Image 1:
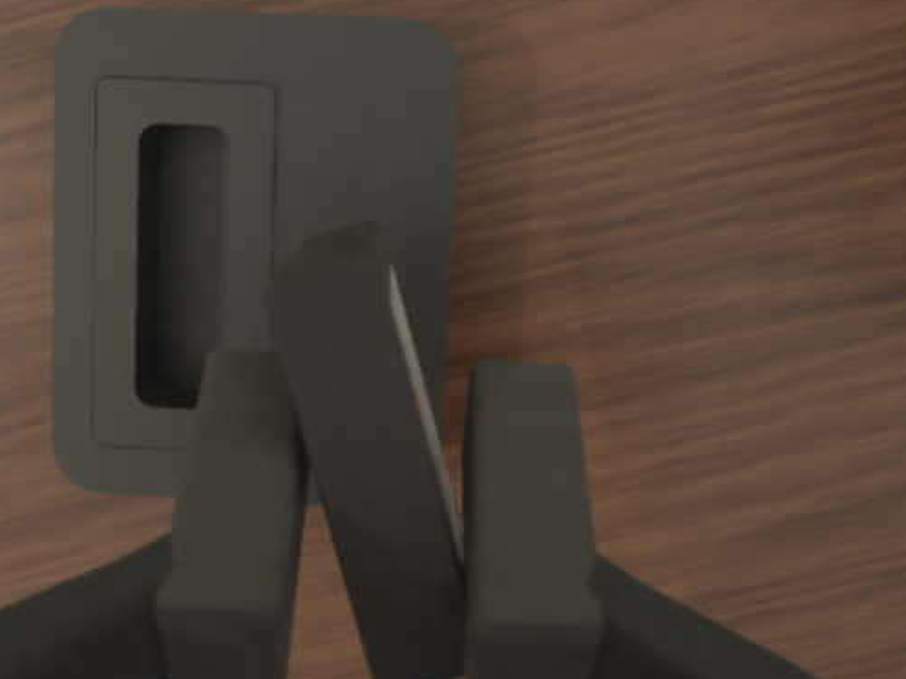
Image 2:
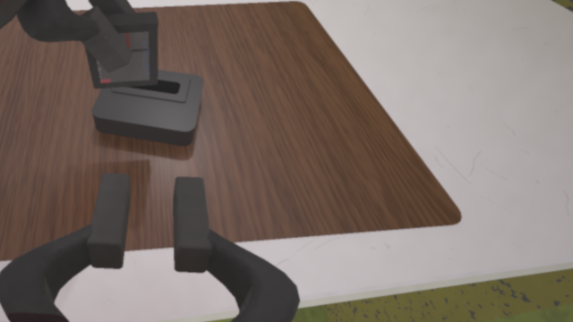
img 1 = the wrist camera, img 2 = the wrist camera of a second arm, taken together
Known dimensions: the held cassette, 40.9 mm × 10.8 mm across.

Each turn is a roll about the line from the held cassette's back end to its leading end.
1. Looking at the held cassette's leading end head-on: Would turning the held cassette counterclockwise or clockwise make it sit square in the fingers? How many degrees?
Counterclockwise, 18 deg

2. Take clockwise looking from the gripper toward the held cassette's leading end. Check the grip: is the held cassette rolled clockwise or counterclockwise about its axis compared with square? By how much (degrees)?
Counterclockwise, 18 deg

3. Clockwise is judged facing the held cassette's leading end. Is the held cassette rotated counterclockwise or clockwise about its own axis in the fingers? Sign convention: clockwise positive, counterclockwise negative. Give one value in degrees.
18

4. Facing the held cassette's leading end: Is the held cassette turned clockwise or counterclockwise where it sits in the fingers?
Clockwise

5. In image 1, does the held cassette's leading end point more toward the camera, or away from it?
Away
